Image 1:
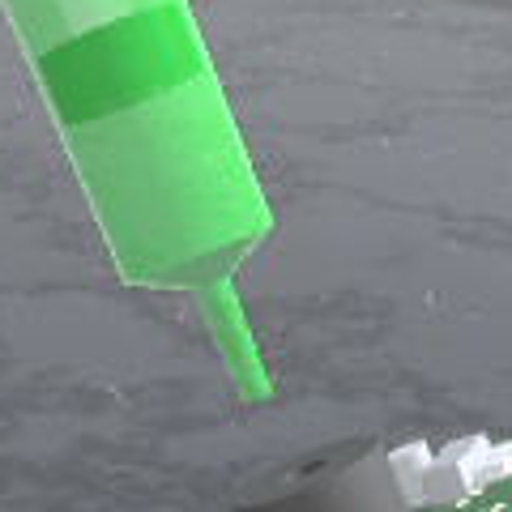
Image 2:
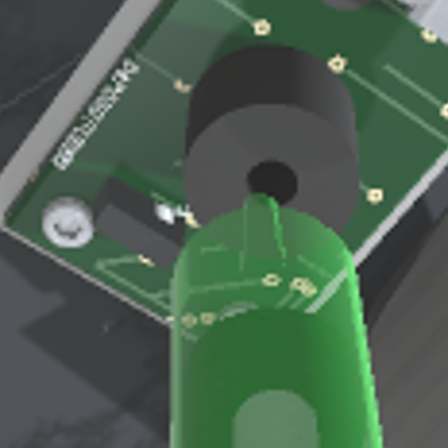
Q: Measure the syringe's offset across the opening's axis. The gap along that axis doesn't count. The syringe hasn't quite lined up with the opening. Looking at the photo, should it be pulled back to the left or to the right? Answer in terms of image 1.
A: It should be pulled back to the right.

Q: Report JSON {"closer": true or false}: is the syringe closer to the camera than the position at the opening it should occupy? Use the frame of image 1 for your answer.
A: {"closer": false}

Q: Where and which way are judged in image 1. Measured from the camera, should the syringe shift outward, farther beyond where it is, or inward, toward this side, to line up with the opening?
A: Inward

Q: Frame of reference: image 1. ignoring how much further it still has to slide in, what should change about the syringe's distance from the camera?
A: make it closer

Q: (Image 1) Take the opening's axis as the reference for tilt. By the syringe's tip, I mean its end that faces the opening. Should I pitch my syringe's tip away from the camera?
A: Yes.

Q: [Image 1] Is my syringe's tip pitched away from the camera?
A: No.

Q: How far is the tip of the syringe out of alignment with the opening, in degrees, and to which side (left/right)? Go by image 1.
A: 2 degrees, left
